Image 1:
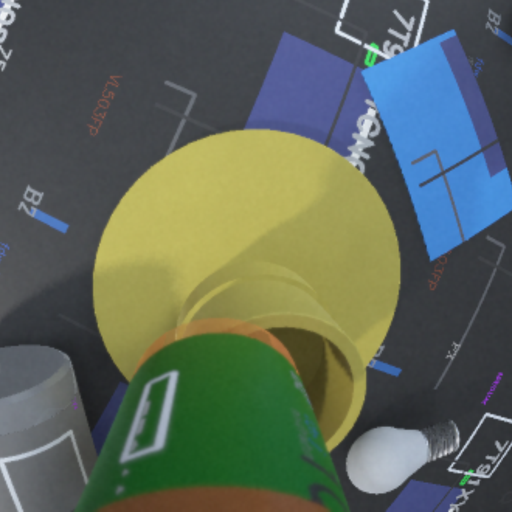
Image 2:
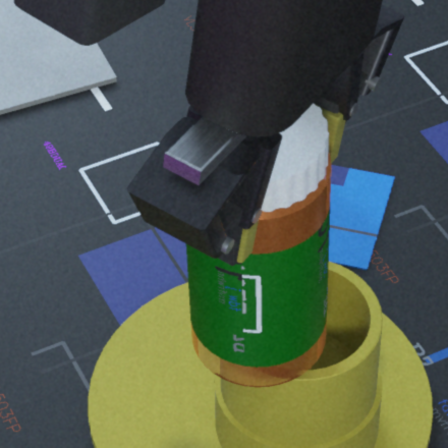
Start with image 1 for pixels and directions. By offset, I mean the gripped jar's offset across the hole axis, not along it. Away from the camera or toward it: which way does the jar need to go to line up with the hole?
away

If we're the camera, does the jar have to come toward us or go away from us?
away from us

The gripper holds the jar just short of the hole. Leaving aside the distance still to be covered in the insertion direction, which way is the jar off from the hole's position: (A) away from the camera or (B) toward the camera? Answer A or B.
B

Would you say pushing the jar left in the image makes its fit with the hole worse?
Yes

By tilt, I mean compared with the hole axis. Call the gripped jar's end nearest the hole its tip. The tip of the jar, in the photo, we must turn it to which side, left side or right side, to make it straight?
left
